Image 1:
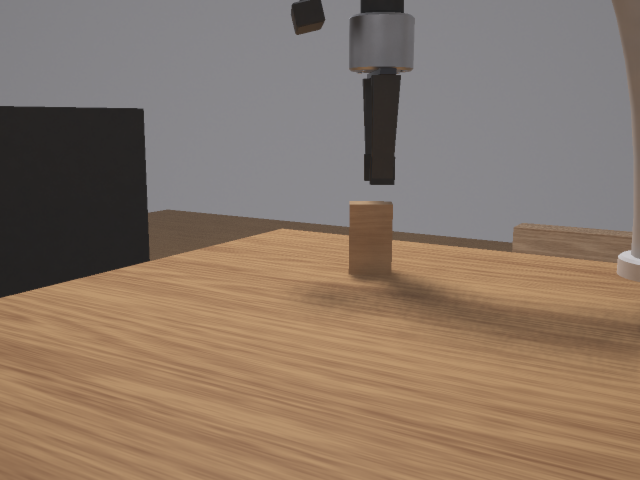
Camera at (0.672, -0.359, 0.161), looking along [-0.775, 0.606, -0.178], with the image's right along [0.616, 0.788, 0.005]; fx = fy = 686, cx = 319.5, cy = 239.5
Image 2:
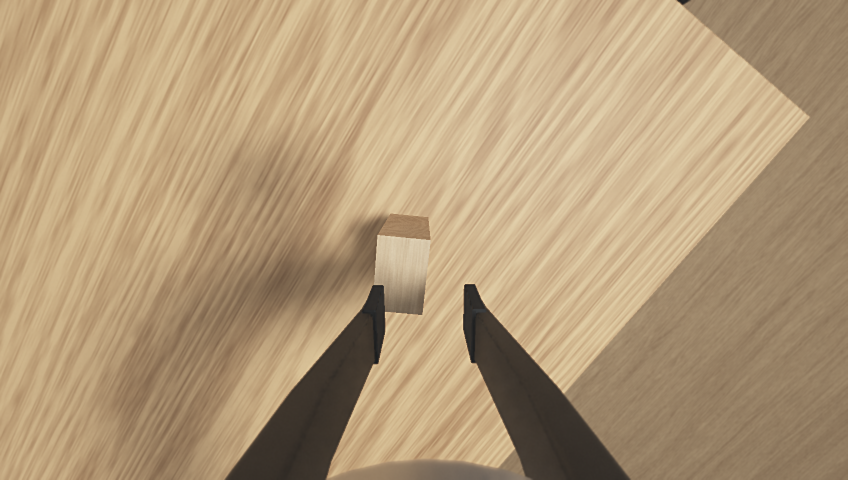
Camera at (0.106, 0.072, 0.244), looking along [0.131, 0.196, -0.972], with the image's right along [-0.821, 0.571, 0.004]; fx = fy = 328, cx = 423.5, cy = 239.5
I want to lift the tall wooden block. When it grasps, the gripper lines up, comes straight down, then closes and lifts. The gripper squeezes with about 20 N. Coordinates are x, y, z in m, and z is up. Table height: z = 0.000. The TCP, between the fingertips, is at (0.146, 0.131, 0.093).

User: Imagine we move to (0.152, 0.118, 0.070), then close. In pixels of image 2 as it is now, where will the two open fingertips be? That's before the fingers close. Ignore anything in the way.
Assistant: (367, 279) and (437, 278)

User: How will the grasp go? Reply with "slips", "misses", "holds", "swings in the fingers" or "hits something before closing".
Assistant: holds

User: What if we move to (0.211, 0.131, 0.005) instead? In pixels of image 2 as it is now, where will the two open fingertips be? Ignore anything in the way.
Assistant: (330, 303) and (380, 302)

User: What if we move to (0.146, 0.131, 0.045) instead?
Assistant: (393, 275) and (454, 274)

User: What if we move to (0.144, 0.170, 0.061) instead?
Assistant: (430, 331) and (493, 331)

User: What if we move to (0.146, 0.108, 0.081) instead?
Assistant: (361, 265) and (436, 264)

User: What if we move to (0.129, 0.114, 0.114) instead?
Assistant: (388, 278) and (482, 277)

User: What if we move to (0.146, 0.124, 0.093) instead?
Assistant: (376, 297) and (455, 297)

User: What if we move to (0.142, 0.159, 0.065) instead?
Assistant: (423, 319) and (489, 319)
